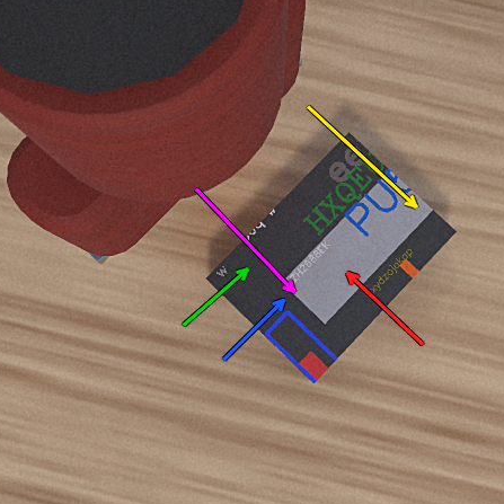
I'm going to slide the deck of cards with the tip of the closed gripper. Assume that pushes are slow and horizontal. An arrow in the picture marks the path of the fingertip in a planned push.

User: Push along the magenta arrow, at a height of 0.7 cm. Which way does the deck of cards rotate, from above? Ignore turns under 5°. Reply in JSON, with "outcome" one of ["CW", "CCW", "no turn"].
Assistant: {"outcome": "CCW"}
